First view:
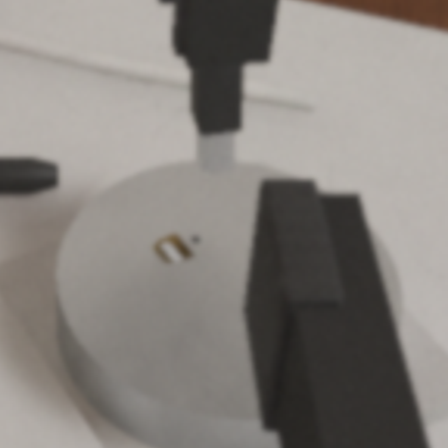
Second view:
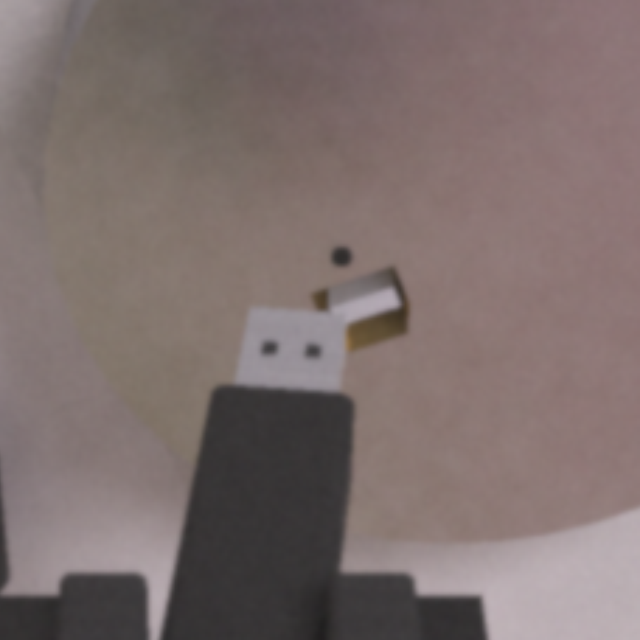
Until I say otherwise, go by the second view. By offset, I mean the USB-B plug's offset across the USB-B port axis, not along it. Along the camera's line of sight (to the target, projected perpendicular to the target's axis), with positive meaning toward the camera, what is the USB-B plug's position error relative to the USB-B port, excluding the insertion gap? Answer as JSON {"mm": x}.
{"mm": 10}

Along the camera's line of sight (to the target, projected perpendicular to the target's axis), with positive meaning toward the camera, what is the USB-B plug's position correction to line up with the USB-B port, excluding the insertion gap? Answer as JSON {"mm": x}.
{"mm": -10}

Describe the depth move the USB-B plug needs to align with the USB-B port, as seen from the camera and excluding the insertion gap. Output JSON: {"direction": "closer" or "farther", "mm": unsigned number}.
{"direction": "farther", "mm": 10}

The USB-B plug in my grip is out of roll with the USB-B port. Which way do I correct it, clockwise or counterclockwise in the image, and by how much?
Counterclockwise, by 21.5°.

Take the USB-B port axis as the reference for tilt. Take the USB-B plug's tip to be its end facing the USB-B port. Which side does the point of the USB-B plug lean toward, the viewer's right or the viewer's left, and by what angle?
The viewer's right, 7.2°

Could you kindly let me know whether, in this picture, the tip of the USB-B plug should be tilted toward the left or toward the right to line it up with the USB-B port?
The tip should be tilted toward the left.

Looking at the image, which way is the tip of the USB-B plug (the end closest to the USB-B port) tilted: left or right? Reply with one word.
right

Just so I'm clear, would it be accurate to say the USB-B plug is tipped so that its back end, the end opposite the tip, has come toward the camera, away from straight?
No

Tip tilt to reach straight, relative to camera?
2.3° away from the camera.

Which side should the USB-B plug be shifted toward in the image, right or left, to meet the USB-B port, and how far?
Right, 6 mm
